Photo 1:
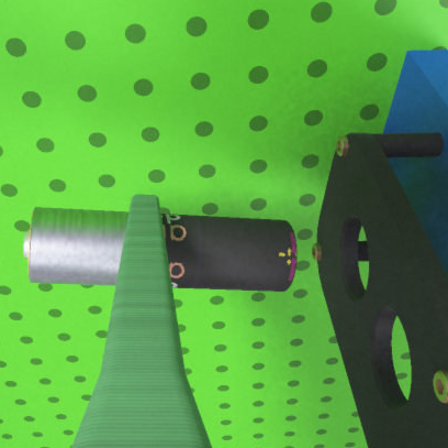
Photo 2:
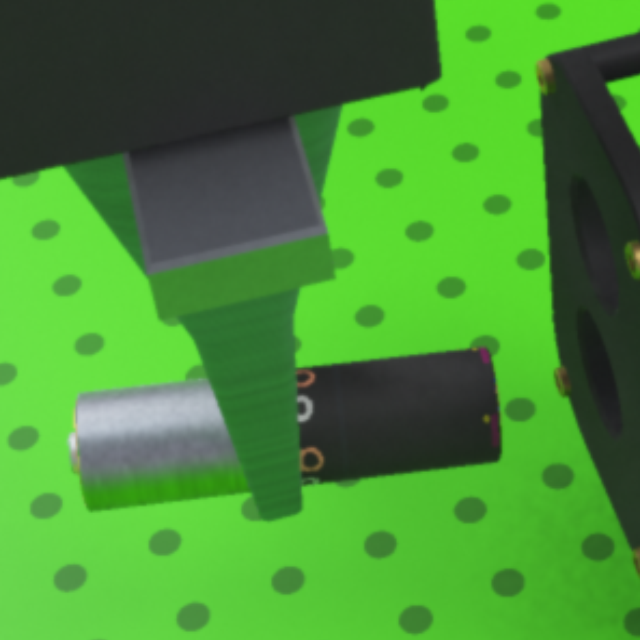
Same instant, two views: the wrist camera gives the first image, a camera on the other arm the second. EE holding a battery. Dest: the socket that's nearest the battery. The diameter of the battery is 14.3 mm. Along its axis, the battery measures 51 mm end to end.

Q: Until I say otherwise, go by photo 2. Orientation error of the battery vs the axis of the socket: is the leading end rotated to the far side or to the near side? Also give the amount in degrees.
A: Near side, 3°
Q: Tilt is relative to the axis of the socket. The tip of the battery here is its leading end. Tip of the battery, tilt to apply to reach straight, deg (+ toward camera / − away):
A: -3°
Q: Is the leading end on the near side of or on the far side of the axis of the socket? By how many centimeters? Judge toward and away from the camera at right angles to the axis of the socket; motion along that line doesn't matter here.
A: Far side, 0.07 cm
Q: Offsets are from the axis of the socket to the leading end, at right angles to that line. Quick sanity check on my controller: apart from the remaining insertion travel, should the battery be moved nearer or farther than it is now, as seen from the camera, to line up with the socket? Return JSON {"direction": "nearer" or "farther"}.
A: {"direction": "nearer"}
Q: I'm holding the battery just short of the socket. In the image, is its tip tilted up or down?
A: Down
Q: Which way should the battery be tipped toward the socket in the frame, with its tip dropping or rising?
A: rising
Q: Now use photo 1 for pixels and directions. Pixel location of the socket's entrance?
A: (352, 257)
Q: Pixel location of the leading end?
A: (284, 255)
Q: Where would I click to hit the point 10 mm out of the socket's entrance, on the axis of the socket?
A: (302, 258)
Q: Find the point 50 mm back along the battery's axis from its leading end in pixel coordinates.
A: (31, 244)
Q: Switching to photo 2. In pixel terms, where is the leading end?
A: (494, 403)
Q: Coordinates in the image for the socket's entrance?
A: (598, 372)
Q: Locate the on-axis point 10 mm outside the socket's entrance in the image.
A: (522, 394)
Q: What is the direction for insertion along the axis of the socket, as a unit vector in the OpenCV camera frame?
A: [0.95, -0.24, 0.21]
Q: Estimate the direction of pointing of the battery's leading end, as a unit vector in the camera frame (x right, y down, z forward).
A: [0.98, -0.10, 0.15]
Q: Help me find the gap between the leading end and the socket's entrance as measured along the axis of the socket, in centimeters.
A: 1.36 cm
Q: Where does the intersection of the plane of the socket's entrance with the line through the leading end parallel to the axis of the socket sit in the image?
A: (598, 374)
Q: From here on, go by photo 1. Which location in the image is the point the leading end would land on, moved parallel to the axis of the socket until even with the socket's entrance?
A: (352, 254)
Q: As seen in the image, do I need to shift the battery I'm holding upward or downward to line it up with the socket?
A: downward
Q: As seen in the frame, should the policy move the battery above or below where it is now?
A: Below
